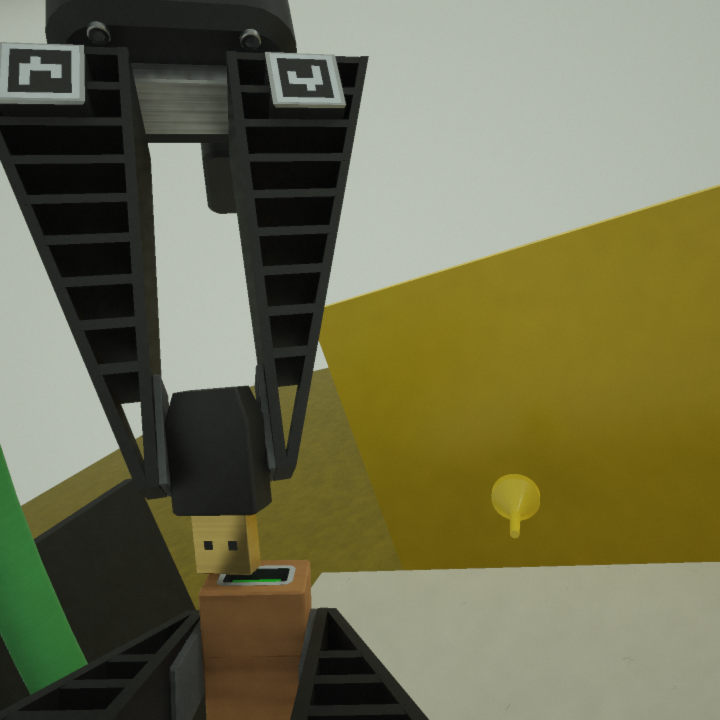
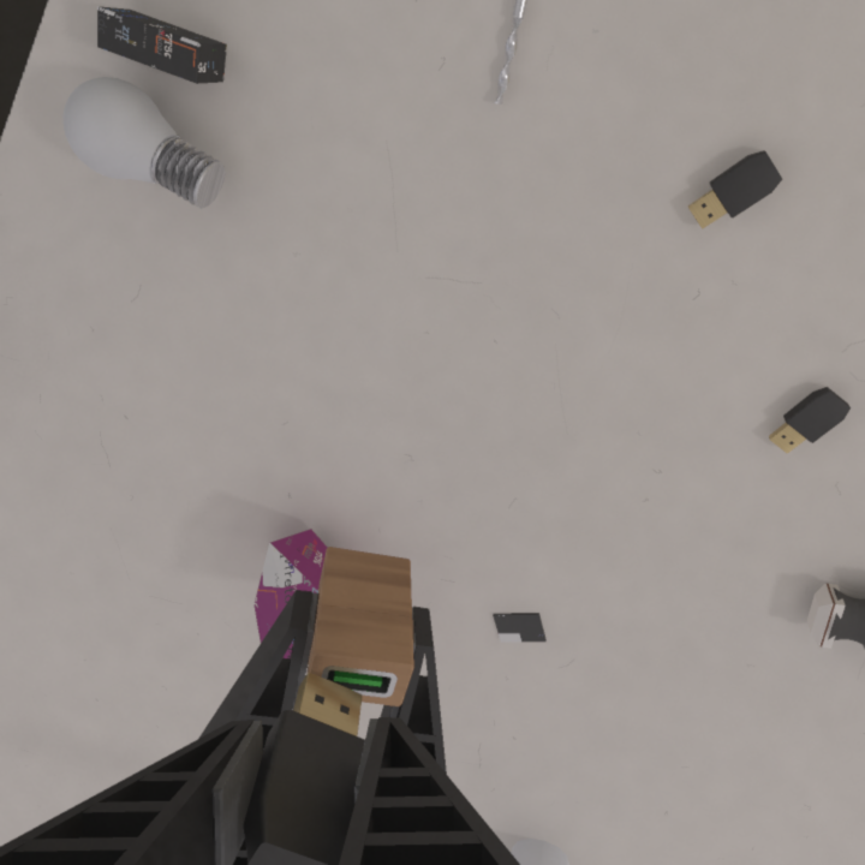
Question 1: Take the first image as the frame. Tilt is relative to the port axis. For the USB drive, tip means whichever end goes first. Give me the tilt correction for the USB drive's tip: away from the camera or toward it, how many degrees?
Away from the camera, 7.8°

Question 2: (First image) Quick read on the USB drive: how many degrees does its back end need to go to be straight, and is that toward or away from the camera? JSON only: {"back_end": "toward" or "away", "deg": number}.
{"back_end": "toward", "deg": 7.8}

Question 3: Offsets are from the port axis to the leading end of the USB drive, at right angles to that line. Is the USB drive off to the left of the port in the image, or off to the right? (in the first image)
It's off to the left.

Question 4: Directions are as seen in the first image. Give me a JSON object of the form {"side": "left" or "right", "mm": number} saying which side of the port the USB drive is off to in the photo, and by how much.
{"side": "left", "mm": 5.3}

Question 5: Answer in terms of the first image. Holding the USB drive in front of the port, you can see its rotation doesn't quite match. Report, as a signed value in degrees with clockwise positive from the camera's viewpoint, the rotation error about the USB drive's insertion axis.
+15.5 degrees

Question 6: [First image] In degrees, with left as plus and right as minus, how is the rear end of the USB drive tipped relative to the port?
+2.6°

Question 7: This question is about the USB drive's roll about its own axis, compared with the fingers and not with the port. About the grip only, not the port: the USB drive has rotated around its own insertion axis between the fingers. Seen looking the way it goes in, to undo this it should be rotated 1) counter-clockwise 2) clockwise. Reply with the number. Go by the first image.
1
